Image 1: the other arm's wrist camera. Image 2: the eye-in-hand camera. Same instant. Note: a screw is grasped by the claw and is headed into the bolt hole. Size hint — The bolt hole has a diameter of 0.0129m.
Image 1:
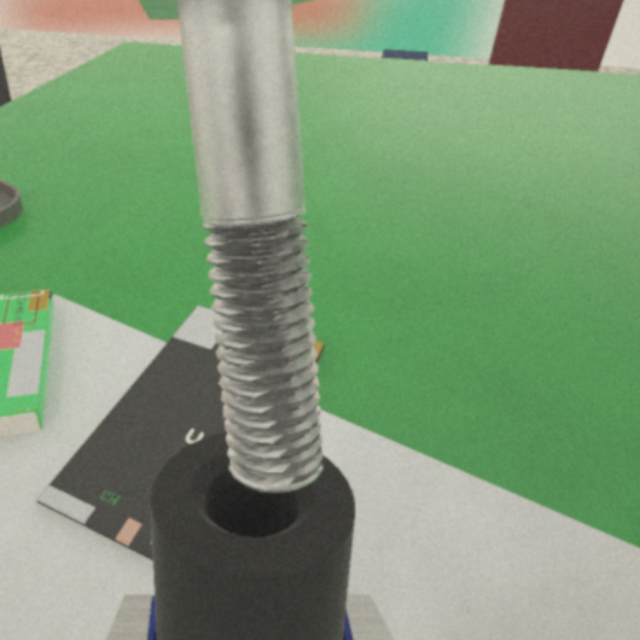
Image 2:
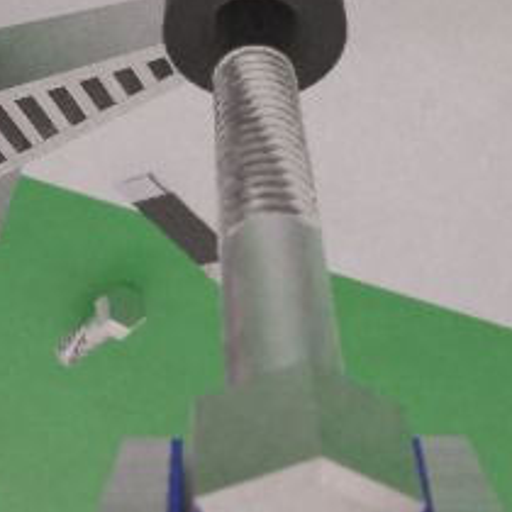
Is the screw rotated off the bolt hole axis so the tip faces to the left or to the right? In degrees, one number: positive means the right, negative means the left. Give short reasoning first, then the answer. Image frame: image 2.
Tip at (254, 77)
50 mm back along its center line: (286, 400)
If it were straight, that would be at (262, 444)
The difference has a component of 25.0 px to the right
At about 10.48 px/mm, that's 25.0 / 10.48 = 2.4 mm
Its tail end leans asin(2.4 / 50) = 3° that way, so its tip points to the left
So: -3

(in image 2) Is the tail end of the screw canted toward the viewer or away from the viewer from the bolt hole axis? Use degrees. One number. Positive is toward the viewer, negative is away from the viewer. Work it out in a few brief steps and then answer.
If it were straight, the screw would be seen about 44° from end-on
It's seen about 37° from end-on
Its tail end leans 44 - 37 = 7° toward the viewer, so its tip points away from the viewer
So: 7

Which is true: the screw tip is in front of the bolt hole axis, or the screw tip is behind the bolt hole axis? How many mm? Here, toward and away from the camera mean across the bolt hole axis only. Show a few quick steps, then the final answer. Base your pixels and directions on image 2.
Image 2: tip at (254, 77), bolt hole at (255, 36)
Image 1: tip at (276, 465), bolt hole at (251, 489)
Let g be the gap along the axis, d the offset away from image 2's camera, and s the offset to the right in image 2
s ≈ -0.3 mm
In image 2 it looks 5.7 mm out along the axis: 0.67 g + 0.74 d = 5.7
In image 1 it looks 3.0 mm out along the axis: 0.76 g - 0.19 d + 0.62 s = 3.0
Solving: g = 5.0 mm, d = 3.2 mm
So: Behind, 3.2 mm
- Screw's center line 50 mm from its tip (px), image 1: (237, 43)
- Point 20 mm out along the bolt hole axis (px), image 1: (255, 352)
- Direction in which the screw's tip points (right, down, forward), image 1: [0.11, 0.97, 0.24]
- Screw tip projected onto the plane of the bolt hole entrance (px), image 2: (253, 53)
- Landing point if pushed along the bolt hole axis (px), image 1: (275, 497)
